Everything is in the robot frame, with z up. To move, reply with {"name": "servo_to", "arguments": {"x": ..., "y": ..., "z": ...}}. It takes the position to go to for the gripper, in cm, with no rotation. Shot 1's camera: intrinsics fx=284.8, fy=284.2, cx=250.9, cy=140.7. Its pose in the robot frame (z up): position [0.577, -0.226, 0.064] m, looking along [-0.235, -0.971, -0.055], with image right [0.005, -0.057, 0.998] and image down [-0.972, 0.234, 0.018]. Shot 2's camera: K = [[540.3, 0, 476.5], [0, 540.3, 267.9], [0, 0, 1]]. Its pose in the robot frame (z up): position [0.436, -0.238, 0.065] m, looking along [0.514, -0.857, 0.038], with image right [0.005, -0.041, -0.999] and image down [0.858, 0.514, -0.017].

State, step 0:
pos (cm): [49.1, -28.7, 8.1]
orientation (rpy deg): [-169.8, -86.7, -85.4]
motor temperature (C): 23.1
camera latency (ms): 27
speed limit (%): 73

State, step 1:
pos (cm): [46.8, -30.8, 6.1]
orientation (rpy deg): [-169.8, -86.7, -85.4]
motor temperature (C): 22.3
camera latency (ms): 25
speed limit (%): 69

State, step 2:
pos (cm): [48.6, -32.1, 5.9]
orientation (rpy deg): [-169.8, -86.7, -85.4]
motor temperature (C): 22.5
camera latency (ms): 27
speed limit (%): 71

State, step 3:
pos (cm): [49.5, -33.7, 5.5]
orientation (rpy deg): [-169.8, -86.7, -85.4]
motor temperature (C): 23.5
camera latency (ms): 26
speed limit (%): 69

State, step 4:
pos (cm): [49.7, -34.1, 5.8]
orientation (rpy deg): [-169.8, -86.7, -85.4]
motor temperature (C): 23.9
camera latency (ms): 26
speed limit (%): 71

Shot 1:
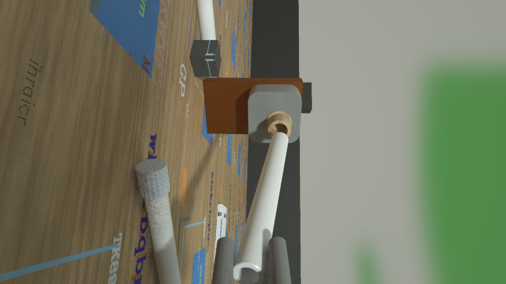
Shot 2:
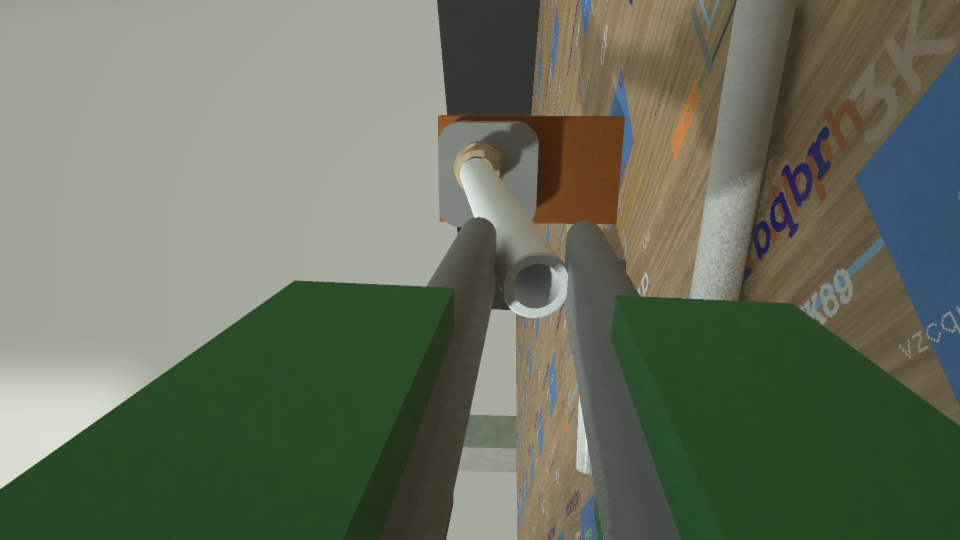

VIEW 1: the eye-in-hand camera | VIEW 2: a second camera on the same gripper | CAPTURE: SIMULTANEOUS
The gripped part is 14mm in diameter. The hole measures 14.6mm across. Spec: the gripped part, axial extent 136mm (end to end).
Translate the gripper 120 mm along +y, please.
{"name": "servo_to", "arguments": {"x": 49.7, "y": -22.1, "z": 5.8}}
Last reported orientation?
[-169.8, -86.7, -85.4]
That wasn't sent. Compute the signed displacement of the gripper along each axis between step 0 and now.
[0.6, -5.4, -2.3]
